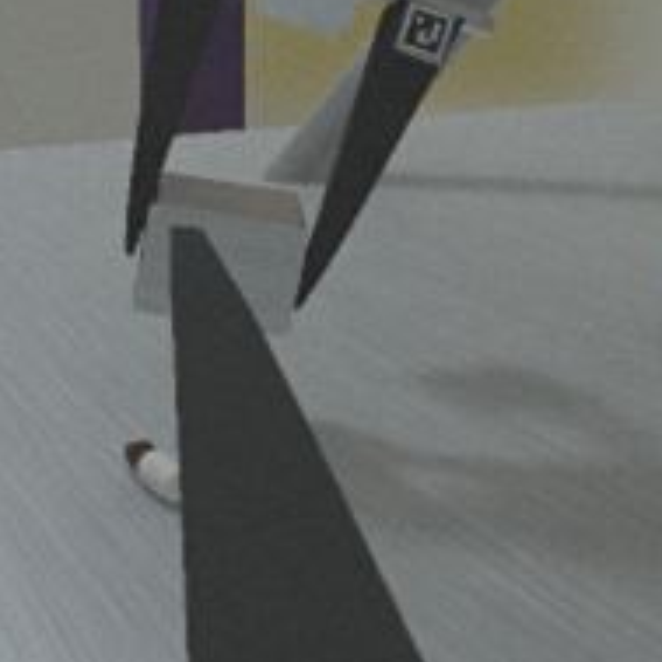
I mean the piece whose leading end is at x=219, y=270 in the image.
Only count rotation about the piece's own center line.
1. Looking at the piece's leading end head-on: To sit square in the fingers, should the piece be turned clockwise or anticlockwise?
Clockwise

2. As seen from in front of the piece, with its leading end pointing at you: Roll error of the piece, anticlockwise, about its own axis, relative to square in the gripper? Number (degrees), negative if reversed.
10

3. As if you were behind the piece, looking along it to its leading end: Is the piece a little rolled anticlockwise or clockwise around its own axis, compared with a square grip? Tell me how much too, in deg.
Clockwise, 10 deg

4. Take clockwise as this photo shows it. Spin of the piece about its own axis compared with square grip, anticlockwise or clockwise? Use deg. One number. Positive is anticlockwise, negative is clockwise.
10
